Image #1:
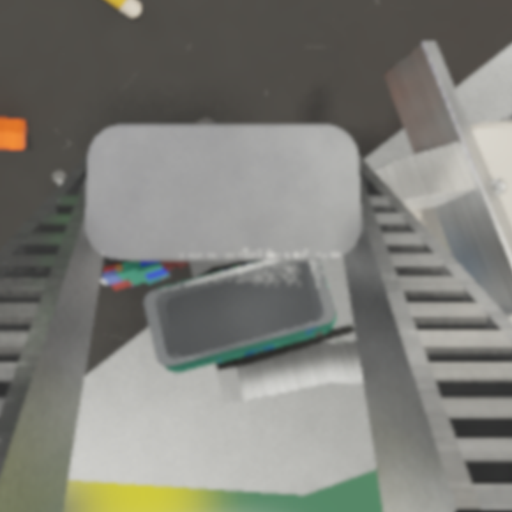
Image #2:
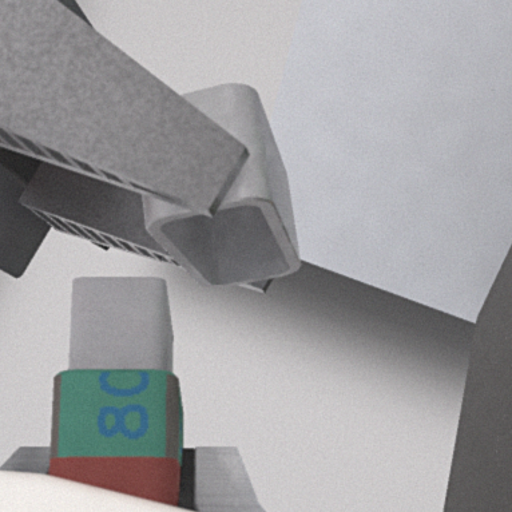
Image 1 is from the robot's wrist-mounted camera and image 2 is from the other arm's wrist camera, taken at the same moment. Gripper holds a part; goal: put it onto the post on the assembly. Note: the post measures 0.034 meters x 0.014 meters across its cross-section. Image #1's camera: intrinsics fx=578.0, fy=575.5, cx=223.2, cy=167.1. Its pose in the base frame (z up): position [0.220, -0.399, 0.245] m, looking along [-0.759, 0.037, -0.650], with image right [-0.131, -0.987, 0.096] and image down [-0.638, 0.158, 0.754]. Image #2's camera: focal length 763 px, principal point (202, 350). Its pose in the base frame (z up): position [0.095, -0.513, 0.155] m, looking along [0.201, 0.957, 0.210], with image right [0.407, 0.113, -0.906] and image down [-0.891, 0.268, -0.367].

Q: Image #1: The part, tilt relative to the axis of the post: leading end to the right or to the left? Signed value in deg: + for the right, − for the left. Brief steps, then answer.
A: Leading end at (223, 204)
10 mm back along its center line: (223, 197)
If it were straight, that would be at (219, 191)
The difference has a component of 3.8 px to the right
At about 6.21 px/mm, that's 3.8 / 6.21 = 0.6 mm
Its tail end leans asin(0.6 / 10) = 3° that way, so its leading end points to the left
Answer: -3
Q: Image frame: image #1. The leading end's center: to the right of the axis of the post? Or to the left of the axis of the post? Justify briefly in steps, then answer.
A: Leading end at (223, 204), post at (238, 306)
Gap along the axis ≈ 10.1 mm
Pushed straight on, it lands at (226, 215)
Its miss has a component of 12.0 px to the left
Scale that way ≈ 5.26 px/mm
Offset = 12.0 / 5.26 = 2.3 mm
Answer: Left
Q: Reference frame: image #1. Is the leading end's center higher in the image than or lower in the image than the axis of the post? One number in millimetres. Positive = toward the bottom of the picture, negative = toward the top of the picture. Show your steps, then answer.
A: Leading end at (223, 204), post at (238, 306)
Gap along the axis ≈ 10.1 mm
Pushed straight on, it lands at (226, 215)
Its miss has a component of 91.1 px toward the top of the picture
Scale that way ≈ 5.27 px/mm
Offset = 91.1 / 5.27 = 17.3 mm
Answer: -17.3
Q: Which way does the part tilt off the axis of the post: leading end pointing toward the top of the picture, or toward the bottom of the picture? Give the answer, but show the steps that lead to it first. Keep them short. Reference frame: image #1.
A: Leading end at (223, 204)
10 mm back along its center line: (223, 197)
If it were straight, that would be at (219, 191)
The difference has a component of 6.4 px toward the bottom of the picture
At about 6.03 px/mm, that's 6.4 / 6.03 = 1.1 mm
Its tail end leans asin(1.1 / 10) = 6° that way, so its leading end points toward the top of the picture
Answer: Up
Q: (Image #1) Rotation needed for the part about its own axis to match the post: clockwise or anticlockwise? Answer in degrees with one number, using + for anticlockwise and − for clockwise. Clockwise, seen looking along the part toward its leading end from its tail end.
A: 15
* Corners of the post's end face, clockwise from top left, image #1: (142, 293), (315, 246), (338, 320), (158, 369)
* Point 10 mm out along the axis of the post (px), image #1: (236, 304)
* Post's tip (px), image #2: (128, 311)
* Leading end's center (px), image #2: (231, 250)
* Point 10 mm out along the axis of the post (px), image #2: (130, 255)
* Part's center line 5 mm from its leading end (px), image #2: (228, 223)
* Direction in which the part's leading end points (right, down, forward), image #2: [0.12, 0.97, -0.22]
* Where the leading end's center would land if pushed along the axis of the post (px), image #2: (232, 307)
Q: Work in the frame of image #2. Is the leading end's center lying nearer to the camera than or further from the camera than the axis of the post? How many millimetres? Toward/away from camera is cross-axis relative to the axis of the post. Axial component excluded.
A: 2.7 mm nearer
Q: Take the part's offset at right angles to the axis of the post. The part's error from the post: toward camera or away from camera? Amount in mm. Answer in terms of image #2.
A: Toward camera, 2.7 mm.
